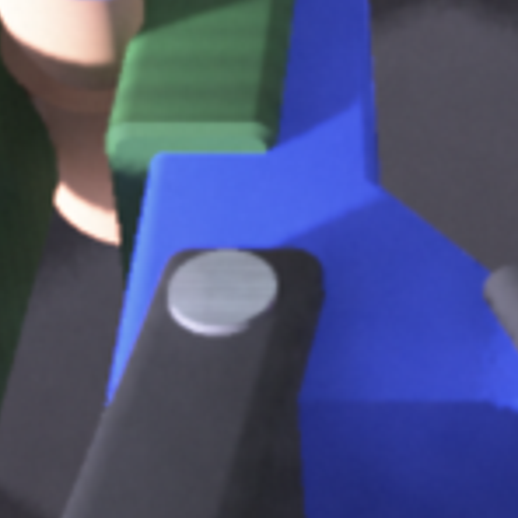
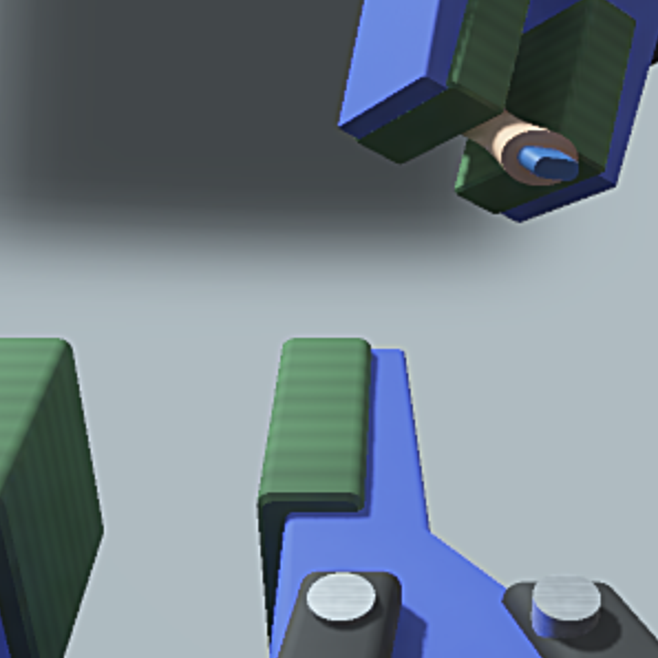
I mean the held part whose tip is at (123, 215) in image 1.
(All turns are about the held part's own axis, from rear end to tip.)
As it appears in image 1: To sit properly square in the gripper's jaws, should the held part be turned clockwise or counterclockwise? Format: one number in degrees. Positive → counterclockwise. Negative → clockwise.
20.4

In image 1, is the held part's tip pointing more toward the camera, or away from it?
away

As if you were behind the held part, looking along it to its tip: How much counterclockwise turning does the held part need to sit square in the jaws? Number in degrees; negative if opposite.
20.4

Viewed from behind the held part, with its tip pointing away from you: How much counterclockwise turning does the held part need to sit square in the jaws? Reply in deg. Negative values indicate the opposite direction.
20.4

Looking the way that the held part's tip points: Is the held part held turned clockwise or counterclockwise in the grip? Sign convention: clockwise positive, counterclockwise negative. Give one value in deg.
20.4
